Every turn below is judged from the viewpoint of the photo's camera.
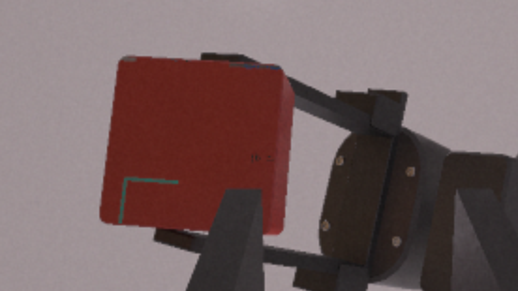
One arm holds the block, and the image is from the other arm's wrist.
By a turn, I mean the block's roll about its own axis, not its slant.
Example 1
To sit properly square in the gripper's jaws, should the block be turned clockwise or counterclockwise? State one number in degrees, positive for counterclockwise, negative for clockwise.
-8
